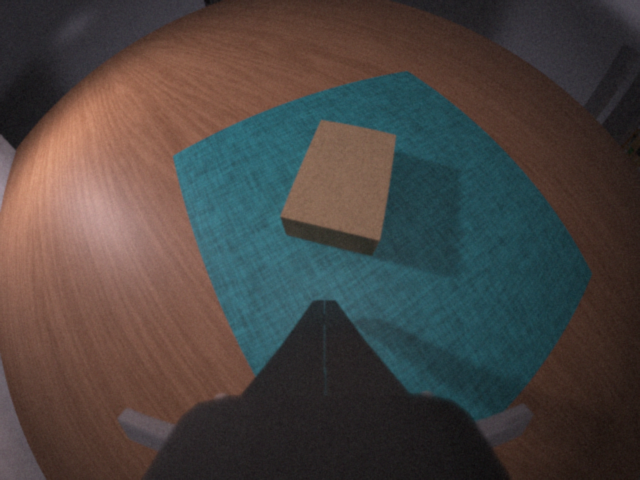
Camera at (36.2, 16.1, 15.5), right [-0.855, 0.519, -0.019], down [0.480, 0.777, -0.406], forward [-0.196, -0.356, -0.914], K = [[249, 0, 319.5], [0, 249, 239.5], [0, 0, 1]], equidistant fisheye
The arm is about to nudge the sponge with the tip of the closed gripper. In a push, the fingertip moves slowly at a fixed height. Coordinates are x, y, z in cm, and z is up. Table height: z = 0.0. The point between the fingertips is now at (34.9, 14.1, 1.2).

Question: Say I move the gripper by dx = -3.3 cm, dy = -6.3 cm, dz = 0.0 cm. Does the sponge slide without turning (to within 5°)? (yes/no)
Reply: no

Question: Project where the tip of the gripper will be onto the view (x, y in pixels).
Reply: (316, 198)

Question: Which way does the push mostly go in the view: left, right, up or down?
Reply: up

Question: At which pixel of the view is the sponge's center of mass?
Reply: (345, 180)
